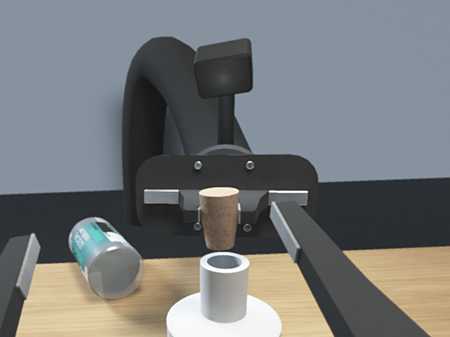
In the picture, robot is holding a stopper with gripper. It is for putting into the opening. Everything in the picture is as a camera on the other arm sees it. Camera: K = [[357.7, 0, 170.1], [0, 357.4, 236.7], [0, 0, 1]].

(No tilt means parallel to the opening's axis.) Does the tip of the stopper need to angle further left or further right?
Further left
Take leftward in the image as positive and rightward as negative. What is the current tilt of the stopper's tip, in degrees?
-2°
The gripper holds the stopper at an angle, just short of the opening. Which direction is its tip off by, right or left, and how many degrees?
Right, 2 degrees
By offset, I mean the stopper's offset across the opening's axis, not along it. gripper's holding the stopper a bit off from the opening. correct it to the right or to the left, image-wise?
to the right
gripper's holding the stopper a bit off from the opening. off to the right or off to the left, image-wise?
to the left
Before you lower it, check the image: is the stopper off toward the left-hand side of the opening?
Yes
